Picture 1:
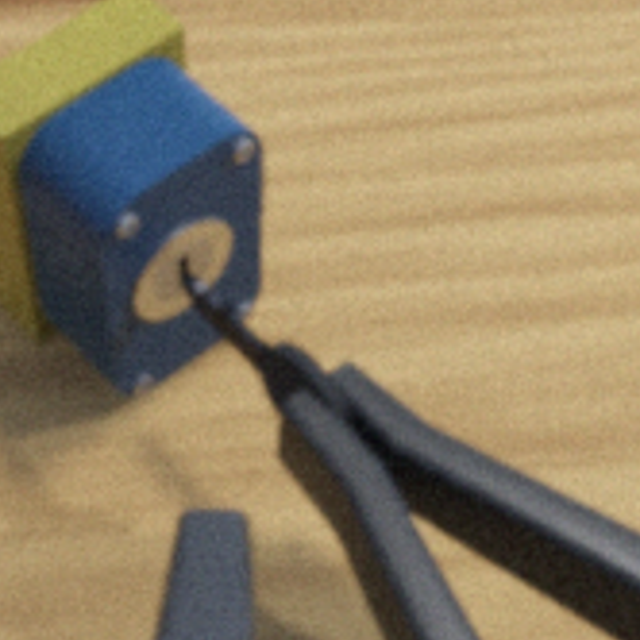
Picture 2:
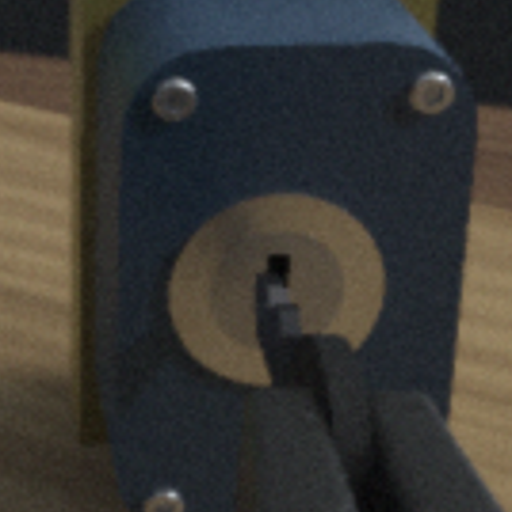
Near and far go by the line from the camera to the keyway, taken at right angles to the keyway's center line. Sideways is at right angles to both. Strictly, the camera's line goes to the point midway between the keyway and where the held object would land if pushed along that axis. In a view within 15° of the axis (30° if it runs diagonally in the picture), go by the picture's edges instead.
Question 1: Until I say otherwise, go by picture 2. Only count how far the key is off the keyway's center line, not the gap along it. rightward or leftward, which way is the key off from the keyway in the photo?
leftward

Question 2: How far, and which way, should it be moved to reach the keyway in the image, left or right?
0.9 mm right

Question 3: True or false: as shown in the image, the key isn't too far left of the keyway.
False

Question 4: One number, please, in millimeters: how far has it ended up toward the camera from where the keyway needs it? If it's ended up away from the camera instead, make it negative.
+3.4 mm

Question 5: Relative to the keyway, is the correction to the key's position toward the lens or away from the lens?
Away from the lens
